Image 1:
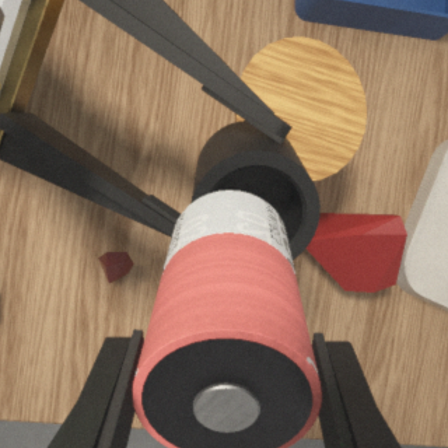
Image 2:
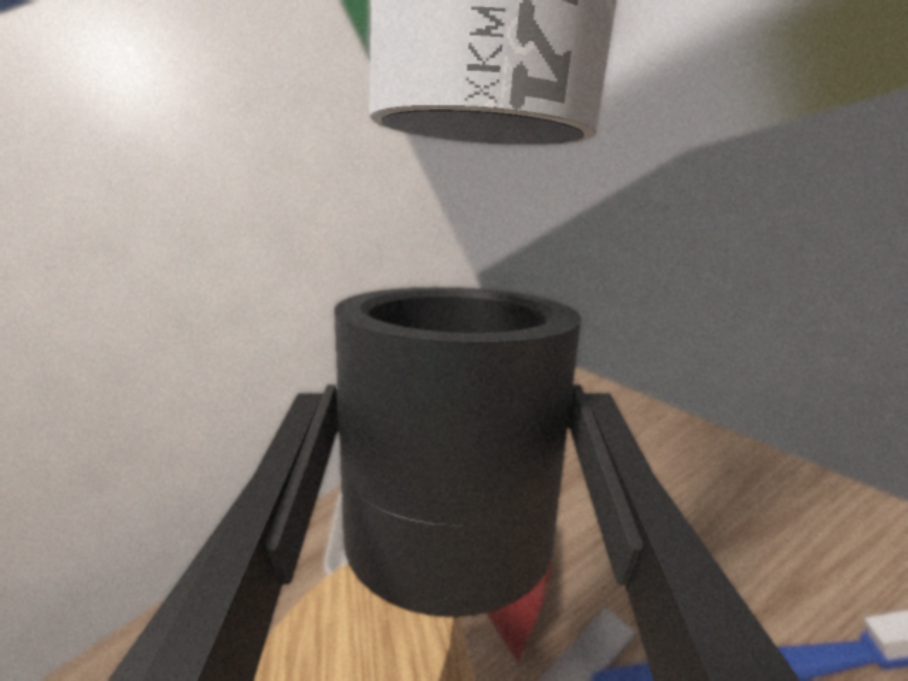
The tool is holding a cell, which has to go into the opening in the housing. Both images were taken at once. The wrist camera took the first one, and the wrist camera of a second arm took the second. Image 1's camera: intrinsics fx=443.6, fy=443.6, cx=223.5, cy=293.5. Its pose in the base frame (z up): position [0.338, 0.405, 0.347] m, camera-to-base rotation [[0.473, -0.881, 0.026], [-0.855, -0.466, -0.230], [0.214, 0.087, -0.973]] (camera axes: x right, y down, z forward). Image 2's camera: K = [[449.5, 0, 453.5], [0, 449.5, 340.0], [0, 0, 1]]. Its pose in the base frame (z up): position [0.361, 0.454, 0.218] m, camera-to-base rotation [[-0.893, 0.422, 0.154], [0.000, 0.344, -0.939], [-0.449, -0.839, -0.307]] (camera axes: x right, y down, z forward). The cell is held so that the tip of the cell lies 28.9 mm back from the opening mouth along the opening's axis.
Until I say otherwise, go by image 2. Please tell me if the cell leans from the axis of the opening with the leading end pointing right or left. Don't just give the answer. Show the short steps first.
Leading end at (481, 131)
10 mm back along its center line: (488, 55)
If it were straight, that would be at (485, 55)
The difference has a component of 2.6 px right
At about 7.02 px/mm, that's 2.6 / 7.02 = 0.4 mm
Its tail end leans asin(0.4 / 10) = 2° that way, so its leading end points left
Final answer: Left

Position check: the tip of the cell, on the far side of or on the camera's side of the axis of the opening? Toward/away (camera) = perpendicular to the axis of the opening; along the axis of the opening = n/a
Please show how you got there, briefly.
Image 2: leading end at (481, 131), opening at (457, 307)
Image 1: leading end at (229, 245), opening at (255, 216)
Let g be the gap along the axis, d the offset away from image 2's camera, and s the offset to the right in image 2
s ≈ 2.7 mm
In image 2 it looks 26.2 mm out along the axis: 0.98 g + 0.21 d = 26.2
In image 1 it looks -8.7 mm across the axis (right is positive): 0.7 d - 0.71 s = -8.7
Solving: g = 28.8 mm, d = -9.7 mm
Final answer: Camera's side
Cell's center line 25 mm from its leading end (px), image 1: (228, 292)
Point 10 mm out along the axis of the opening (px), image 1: (257, 228)
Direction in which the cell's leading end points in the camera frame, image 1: [0.02, -0.55, 0.84]
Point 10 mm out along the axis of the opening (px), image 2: (459, 253)
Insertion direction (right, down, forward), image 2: [-0.04, 0.96, 0.29]
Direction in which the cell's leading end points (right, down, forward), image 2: [-0.07, 0.95, 0.30]
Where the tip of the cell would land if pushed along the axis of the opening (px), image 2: (472, 320)
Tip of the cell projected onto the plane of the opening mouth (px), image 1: (227, 208)

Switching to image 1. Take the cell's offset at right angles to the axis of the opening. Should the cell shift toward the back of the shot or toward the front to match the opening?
Toward the back

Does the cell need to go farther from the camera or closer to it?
Farther from the camera, by 4.3 mm.
